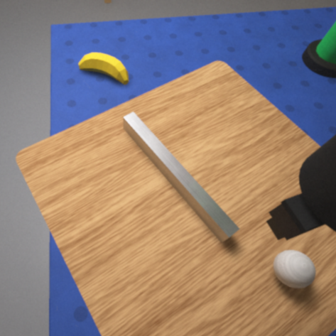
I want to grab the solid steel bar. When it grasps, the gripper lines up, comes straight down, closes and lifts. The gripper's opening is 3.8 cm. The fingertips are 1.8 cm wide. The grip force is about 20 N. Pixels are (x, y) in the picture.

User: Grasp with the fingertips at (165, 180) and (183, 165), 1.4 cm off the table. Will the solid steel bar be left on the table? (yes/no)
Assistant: no
